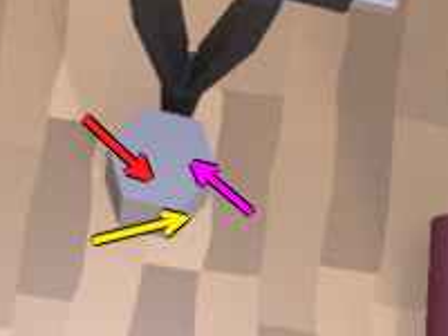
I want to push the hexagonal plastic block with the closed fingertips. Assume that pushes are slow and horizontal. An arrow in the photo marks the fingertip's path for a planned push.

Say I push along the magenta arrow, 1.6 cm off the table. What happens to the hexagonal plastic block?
It slides, and turns counterclockwise by about 25° (seen from above).
